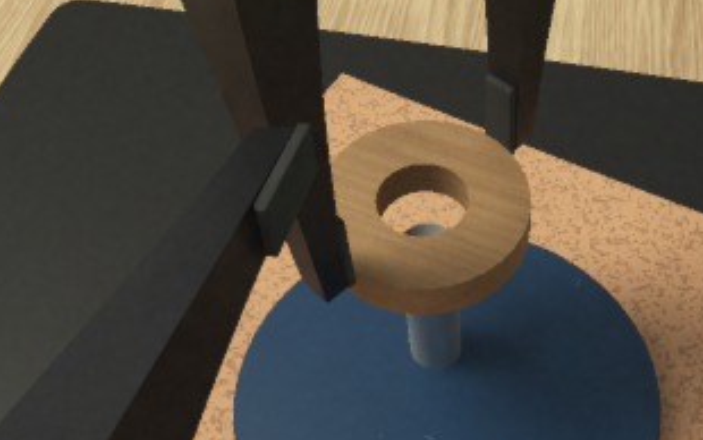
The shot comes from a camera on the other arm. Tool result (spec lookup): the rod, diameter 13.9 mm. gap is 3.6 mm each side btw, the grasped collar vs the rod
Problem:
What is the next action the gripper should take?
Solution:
It's lined up and straight, so guide it straight on.

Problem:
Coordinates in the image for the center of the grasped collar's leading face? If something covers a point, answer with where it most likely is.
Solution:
[424, 226]

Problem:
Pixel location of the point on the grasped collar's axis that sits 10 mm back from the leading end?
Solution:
[422, 199]

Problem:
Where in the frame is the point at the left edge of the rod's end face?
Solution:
[398, 248]

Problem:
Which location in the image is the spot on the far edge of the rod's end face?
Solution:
[425, 223]

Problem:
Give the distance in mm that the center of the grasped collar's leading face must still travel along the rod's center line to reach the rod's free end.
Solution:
6.2 mm

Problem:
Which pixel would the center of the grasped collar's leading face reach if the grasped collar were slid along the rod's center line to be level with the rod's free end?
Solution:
[425, 242]

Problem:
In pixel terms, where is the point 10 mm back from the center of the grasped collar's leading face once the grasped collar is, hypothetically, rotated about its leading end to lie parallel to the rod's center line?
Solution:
[422, 199]
